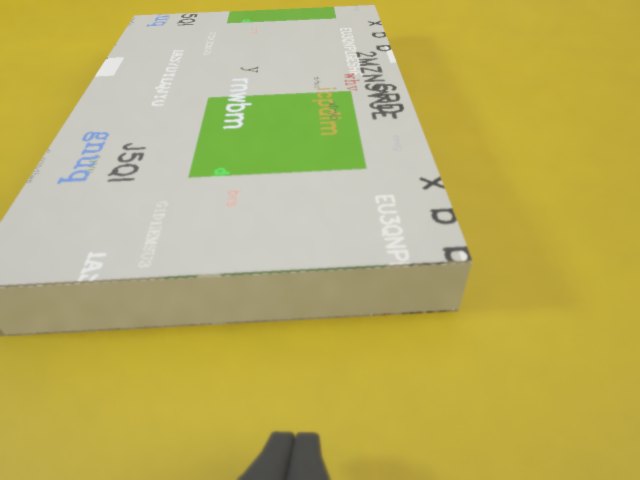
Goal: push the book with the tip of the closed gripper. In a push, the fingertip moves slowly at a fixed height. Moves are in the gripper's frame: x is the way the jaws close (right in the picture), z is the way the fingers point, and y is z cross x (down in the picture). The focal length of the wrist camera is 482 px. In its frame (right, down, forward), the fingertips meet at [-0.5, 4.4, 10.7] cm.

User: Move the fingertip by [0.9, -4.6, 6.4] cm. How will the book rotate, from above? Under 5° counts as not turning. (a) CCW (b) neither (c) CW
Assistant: a

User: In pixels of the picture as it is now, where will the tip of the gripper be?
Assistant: [340, 208]

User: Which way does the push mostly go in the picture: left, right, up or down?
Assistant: up

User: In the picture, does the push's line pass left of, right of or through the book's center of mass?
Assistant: Right of it
